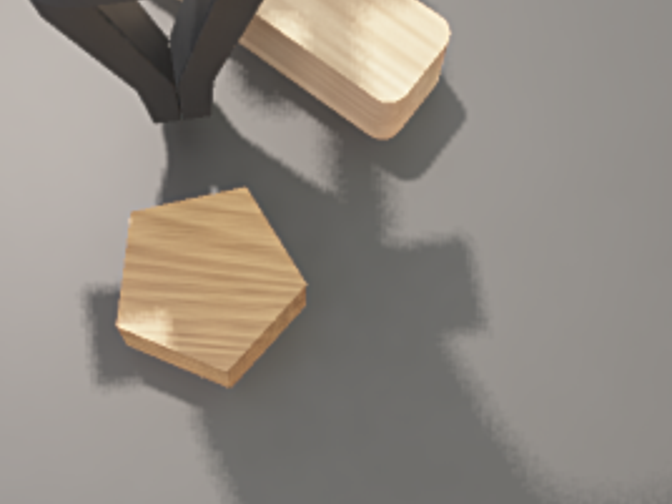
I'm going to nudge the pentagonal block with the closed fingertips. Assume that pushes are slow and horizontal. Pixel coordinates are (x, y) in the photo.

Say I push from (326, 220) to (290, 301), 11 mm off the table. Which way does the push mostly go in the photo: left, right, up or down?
down

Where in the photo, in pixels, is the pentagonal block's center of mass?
(207, 286)

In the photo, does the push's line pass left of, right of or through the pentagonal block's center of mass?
Right of it

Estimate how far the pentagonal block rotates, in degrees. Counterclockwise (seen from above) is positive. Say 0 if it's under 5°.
-30
